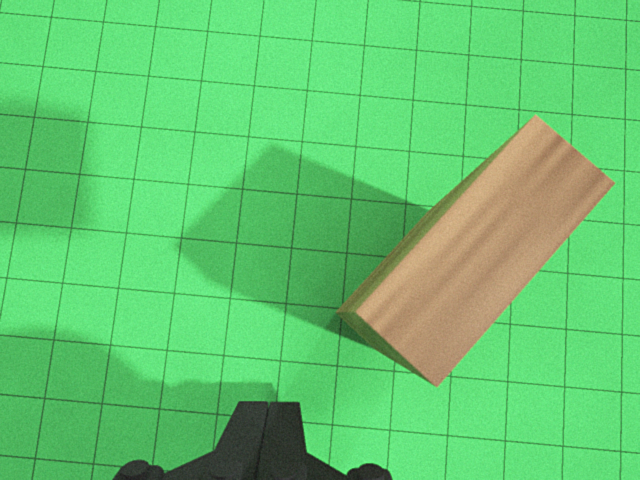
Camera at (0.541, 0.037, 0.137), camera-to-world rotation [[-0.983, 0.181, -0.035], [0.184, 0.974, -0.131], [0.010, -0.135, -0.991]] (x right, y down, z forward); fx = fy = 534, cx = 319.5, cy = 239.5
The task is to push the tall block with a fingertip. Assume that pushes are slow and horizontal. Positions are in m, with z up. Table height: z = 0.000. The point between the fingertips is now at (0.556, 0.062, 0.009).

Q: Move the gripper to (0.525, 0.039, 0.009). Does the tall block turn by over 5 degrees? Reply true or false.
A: false

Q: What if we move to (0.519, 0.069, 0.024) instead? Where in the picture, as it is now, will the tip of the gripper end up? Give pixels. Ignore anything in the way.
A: (448, 449)
